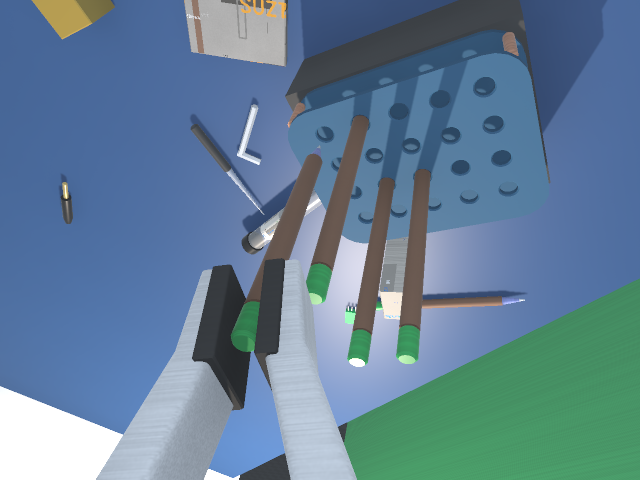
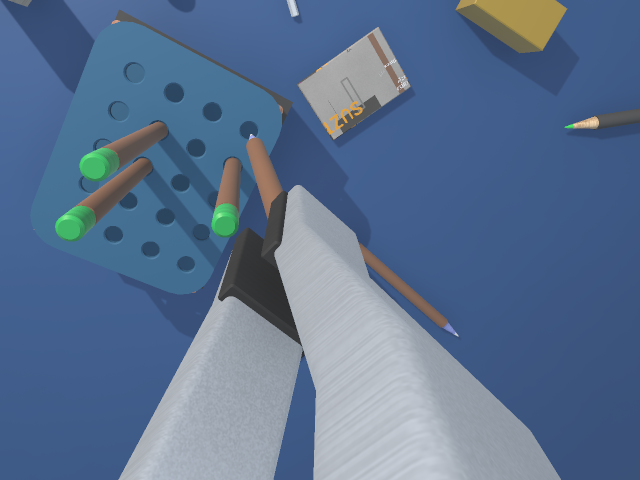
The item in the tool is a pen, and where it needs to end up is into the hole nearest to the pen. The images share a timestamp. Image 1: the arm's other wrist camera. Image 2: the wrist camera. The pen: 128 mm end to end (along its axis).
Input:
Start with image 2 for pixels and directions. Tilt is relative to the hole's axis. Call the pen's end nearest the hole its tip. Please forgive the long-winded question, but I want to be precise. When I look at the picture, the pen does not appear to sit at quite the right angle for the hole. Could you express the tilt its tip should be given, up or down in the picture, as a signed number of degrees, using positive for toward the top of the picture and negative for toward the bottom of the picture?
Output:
-10.7°

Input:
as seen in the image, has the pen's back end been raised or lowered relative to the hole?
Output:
it's been lowered.

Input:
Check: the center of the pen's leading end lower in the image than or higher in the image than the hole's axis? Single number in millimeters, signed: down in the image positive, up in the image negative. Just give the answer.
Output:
0.6

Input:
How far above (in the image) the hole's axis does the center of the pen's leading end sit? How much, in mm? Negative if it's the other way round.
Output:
-0.6

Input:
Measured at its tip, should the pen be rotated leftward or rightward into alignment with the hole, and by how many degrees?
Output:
Rightward, 4.6°

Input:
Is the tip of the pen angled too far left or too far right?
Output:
Too far left

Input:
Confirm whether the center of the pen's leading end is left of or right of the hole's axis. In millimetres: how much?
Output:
right, 0.7 mm

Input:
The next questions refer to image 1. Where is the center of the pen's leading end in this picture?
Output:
(319, 146)

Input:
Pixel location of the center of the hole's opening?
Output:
(324, 134)

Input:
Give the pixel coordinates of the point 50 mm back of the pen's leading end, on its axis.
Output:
(300, 196)

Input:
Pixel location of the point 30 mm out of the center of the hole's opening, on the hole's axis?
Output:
(311, 170)

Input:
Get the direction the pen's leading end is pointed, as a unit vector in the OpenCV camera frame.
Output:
[0.15, -0.56, 0.82]

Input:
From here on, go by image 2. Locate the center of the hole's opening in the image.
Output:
(249, 131)

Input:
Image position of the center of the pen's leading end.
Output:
(251, 134)

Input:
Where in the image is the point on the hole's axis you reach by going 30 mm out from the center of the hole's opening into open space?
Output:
(250, 137)

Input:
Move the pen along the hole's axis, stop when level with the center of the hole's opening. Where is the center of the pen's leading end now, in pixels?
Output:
(250, 132)

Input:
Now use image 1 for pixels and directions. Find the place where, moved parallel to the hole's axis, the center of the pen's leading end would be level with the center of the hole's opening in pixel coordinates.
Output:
(324, 132)

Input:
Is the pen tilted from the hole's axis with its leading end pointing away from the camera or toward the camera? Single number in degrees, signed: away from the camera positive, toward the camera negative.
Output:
11.6

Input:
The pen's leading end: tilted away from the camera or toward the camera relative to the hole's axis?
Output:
away
